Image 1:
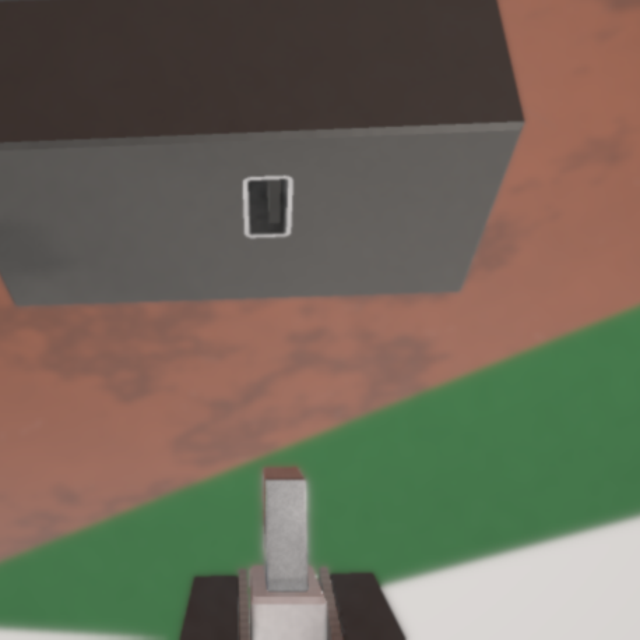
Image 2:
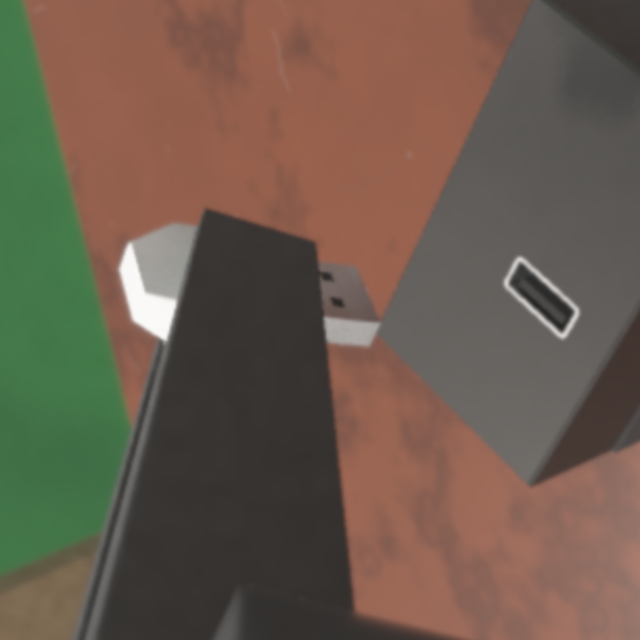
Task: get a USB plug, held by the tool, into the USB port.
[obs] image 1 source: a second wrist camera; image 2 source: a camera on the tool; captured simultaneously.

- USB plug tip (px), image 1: x=282, y=471
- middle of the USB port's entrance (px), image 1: x=267, y=207
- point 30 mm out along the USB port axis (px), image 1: x=279, y=440
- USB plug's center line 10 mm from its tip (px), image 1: x=284, y=561
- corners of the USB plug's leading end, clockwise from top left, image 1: x=261, y=465, x=299, y=465, x=306, y=477, x=264, y=478
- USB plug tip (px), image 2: x=363, y=305
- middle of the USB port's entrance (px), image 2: x=541, y=297
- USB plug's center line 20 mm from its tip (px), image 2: x=228, y=291
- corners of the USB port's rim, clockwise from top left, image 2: x=519, y=259, x=576, y=311, x=562, y=335, x=506, y=284
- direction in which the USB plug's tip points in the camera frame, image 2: [0.88, 0.07, 0.46]
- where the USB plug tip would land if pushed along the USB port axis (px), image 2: x=503, y=266
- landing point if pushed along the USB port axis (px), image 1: x=271, y=242
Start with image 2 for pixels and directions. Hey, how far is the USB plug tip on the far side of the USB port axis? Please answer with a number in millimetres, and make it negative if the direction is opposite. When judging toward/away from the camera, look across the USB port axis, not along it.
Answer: 5.4
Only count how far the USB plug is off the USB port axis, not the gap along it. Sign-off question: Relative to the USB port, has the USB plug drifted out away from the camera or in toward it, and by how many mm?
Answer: Out away from the camera, 5.4 mm
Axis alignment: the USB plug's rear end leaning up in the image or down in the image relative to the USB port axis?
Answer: up
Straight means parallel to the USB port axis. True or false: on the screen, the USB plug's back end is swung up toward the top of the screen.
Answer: True
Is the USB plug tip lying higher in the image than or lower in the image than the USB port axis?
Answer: higher
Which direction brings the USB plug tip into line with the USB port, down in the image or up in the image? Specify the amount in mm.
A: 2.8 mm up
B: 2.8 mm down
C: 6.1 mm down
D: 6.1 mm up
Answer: C
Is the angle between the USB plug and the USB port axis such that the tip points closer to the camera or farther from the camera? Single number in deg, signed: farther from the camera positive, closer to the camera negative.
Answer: -15
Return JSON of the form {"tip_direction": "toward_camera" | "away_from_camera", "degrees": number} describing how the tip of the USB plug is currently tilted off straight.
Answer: {"tip_direction": "toward_camera", "degrees": 15}
